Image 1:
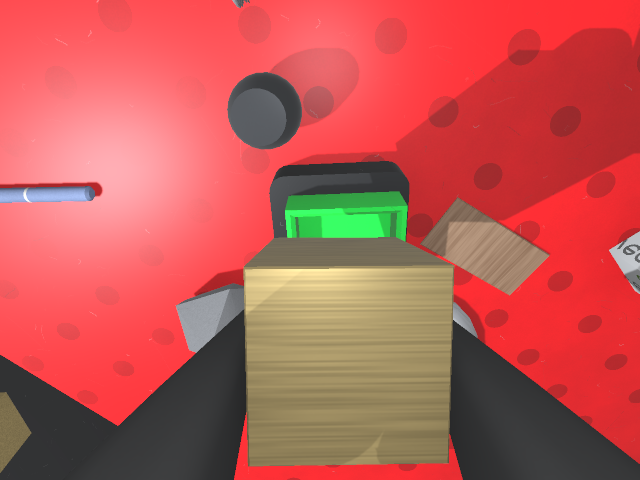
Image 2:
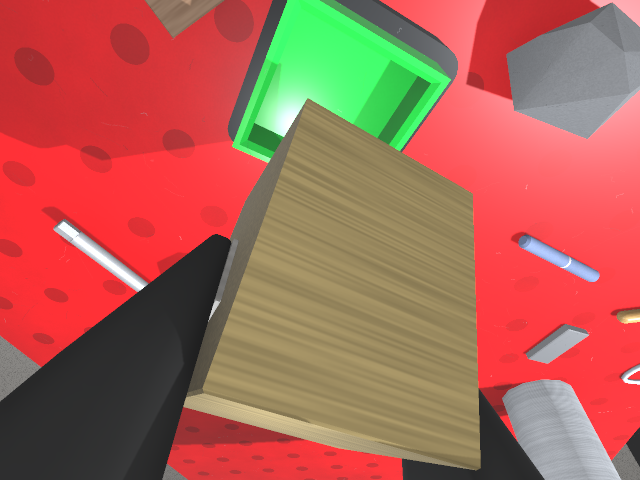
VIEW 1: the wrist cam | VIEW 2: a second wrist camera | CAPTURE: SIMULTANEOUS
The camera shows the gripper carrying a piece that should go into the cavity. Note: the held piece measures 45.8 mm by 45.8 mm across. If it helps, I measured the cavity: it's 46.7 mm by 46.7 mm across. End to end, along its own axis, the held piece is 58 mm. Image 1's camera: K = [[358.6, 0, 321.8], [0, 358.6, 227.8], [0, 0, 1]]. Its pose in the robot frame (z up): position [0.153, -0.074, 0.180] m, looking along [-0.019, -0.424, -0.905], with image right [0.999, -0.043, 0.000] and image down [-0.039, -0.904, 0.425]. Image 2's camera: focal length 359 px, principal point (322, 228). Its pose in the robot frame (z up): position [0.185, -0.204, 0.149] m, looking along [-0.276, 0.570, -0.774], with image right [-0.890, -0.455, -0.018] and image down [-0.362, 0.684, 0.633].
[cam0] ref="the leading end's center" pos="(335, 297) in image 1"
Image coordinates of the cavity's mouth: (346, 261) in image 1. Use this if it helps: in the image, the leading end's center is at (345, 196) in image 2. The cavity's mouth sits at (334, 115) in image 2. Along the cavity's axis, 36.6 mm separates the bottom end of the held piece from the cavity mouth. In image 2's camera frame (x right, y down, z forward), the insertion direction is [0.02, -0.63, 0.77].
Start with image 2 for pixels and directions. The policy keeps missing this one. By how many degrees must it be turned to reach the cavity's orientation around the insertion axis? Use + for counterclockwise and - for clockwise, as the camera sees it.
2°
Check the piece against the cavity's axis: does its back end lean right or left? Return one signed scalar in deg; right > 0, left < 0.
-12
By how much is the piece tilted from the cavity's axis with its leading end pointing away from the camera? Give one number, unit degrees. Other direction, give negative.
-17
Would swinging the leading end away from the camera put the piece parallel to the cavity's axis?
Yes
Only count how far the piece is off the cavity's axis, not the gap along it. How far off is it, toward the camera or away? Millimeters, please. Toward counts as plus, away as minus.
-8.6 mm
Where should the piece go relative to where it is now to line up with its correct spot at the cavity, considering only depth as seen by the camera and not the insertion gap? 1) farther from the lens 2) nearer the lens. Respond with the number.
2
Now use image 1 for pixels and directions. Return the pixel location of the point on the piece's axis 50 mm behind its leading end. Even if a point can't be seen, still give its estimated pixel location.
(346, 353)
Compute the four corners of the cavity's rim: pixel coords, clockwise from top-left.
(294, 218), (397, 214), (393, 299), (301, 302)
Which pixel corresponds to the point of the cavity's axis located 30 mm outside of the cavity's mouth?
(351, 299)
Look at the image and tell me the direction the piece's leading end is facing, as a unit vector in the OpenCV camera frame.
[-0.02, -0.08, 1.00]
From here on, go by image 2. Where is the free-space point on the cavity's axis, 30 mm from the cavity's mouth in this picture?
(335, 157)
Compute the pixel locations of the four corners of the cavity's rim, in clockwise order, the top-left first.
(300, 8), (432, 85), (358, 192), (246, 142)
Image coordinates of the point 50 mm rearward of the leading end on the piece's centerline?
(304, 387)
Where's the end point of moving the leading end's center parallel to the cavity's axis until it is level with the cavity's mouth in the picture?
(342, 138)
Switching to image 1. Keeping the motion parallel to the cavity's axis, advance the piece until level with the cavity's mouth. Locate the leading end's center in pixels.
(332, 250)
